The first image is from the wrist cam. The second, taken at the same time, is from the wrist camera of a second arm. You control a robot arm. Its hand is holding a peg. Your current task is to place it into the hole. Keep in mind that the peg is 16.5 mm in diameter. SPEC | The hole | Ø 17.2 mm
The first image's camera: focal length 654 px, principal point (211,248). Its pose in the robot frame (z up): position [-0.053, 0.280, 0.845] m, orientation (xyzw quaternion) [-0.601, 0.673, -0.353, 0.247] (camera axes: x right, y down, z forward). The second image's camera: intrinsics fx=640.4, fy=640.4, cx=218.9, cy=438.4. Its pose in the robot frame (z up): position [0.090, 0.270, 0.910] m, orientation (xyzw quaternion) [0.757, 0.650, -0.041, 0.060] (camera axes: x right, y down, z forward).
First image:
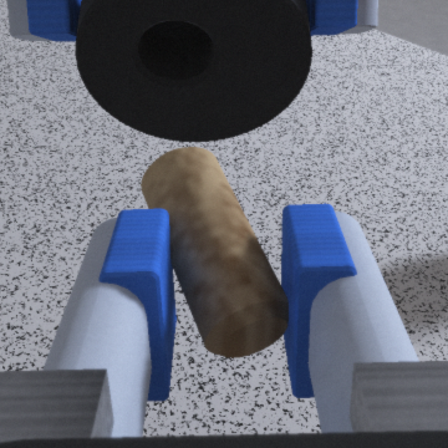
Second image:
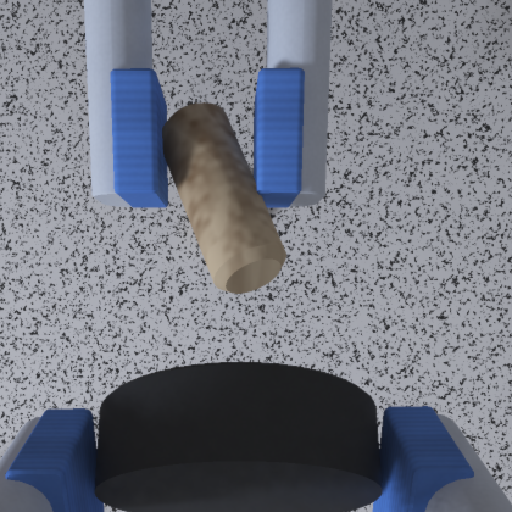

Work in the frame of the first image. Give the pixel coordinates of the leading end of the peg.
(176,170)
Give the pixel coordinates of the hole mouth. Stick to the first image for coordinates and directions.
(176,55)
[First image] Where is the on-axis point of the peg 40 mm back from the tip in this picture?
(252,335)
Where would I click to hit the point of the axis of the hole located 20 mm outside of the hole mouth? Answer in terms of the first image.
(174,122)
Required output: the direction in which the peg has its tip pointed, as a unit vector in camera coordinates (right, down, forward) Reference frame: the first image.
[-0.35, -0.77, 0.53]
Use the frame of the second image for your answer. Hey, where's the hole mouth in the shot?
(257,410)
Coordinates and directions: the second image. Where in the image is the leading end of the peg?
(253,276)
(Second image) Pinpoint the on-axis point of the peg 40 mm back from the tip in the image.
(191,127)
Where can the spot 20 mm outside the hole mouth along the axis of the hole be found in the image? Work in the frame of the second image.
(256,317)
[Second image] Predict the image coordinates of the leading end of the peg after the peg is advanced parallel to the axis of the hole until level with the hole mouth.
(255,414)
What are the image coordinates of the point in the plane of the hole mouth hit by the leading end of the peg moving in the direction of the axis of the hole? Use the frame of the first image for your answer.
(178,63)
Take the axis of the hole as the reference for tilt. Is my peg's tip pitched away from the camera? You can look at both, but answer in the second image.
Yes.
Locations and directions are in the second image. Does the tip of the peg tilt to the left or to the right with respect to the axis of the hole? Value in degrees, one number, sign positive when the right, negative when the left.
20
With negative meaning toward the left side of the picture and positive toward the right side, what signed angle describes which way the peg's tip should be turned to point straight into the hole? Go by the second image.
-20°
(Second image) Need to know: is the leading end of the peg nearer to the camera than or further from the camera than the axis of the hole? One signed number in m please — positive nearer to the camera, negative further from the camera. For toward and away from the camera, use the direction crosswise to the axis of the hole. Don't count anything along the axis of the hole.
-0.0023
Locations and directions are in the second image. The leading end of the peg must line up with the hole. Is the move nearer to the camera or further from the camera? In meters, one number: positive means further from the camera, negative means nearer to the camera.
-0.0023
